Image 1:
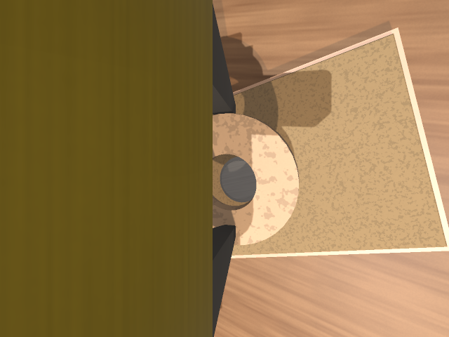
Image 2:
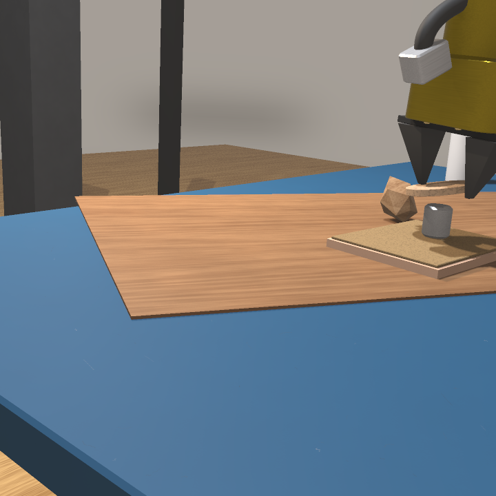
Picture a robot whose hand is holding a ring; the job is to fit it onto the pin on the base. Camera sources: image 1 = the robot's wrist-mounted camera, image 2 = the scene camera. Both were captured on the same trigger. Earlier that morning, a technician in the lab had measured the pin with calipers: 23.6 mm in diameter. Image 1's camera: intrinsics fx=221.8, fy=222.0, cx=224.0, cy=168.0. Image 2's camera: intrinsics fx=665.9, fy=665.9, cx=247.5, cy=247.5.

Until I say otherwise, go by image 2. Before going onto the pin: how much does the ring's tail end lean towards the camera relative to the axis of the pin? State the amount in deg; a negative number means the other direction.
-2
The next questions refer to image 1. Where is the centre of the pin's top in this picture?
[238, 179]
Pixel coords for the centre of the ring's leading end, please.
[231, 179]
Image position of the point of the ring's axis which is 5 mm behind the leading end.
[228, 182]
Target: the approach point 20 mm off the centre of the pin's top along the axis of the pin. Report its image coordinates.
[221, 184]
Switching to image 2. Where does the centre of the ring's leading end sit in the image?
[440, 191]
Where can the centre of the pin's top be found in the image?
[439, 205]
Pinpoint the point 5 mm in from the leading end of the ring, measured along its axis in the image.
[440, 185]
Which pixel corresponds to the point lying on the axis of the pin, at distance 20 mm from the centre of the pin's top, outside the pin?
[442, 182]
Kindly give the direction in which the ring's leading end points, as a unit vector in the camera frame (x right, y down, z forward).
[0.11, 0.98, 0.18]
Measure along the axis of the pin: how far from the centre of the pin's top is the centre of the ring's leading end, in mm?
12.6 mm
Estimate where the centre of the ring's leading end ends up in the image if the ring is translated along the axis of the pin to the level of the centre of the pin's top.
[439, 206]
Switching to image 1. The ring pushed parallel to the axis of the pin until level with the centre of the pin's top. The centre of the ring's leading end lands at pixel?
[241, 177]
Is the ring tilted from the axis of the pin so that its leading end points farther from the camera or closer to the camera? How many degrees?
farther, 3°
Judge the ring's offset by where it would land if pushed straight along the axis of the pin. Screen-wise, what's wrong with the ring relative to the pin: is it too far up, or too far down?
It's too far up on the screen.
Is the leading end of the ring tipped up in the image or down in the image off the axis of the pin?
up
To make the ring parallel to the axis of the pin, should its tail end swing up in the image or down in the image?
up
